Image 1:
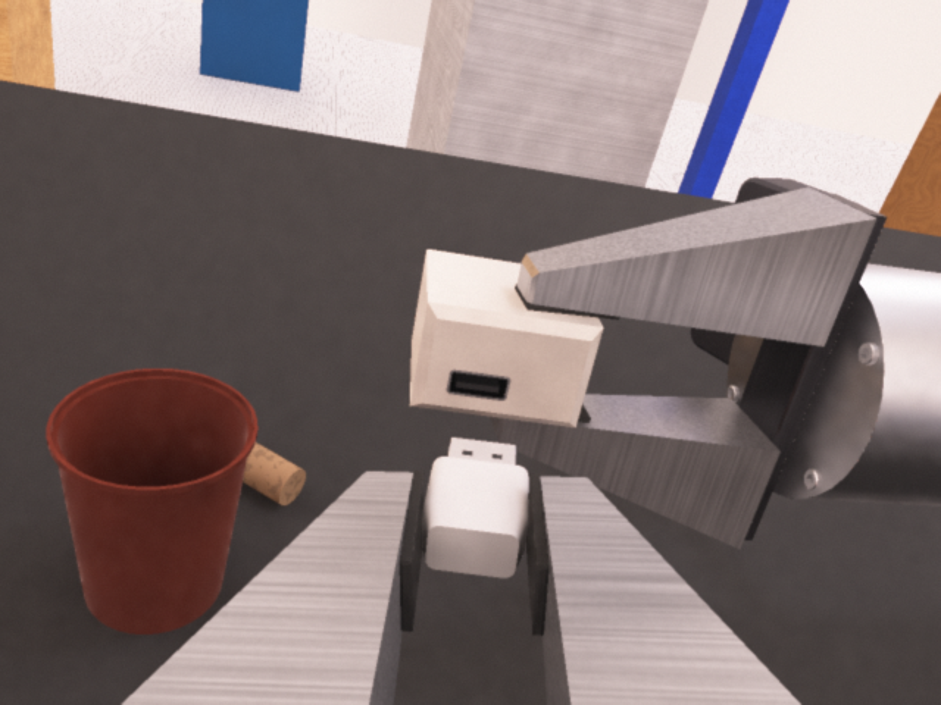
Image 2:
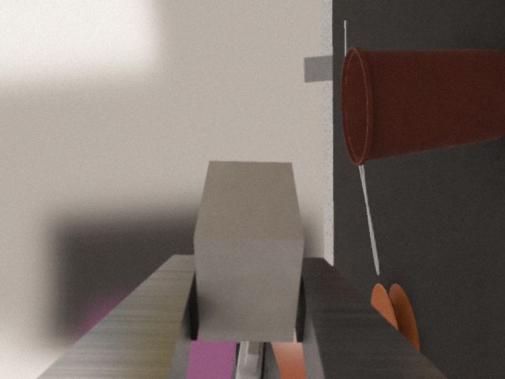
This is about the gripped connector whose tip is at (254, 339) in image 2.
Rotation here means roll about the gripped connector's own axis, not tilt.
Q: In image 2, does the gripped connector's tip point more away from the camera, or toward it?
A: Toward

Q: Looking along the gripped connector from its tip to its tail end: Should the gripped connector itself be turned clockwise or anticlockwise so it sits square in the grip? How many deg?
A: 4.8 degrees clockwise

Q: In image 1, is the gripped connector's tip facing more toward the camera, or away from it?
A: Away

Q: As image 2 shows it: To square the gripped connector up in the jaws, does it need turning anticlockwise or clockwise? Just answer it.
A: Clockwise

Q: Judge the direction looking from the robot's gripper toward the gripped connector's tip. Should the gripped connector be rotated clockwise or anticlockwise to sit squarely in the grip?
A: Anticlockwise
